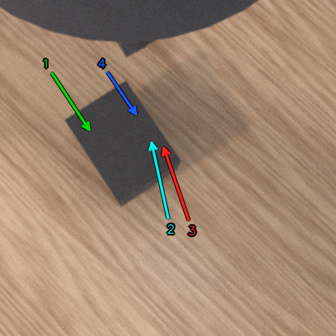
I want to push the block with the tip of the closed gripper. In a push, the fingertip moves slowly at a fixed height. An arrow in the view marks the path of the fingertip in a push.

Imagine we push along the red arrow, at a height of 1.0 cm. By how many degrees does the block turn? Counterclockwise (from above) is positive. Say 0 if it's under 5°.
21

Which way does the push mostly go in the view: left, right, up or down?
up

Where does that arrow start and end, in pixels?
From [188, 219] to [164, 148]
